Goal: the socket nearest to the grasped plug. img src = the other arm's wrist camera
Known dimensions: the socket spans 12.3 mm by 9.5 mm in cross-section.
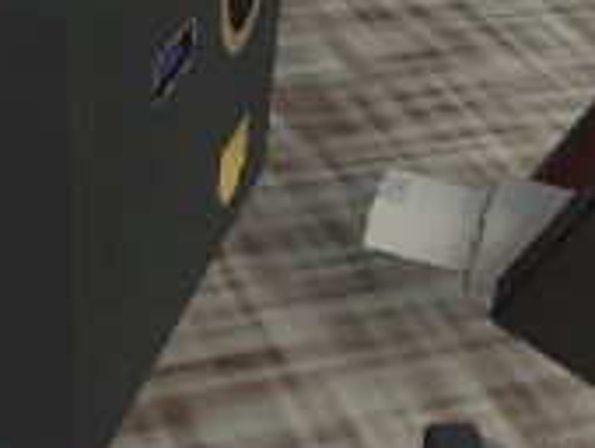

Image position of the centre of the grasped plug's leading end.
(374, 205)

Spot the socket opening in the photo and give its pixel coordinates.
(233, 159)

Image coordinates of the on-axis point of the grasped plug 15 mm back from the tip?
(478, 232)

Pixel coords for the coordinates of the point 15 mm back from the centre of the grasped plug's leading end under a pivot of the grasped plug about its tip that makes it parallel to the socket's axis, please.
(479, 227)

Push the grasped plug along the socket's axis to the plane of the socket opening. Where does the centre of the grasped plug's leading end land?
(234, 175)

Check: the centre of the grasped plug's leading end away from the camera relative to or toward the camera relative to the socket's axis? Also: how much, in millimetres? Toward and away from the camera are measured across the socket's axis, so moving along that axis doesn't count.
Hard to tell from this view: somewhere between 1.0 mm toward and 9.0 mm away. A closer look or another angle would help.

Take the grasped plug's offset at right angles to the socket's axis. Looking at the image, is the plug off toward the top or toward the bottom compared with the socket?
It's off toward the bottom of the image.

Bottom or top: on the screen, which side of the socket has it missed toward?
bottom

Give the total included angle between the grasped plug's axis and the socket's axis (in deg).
3
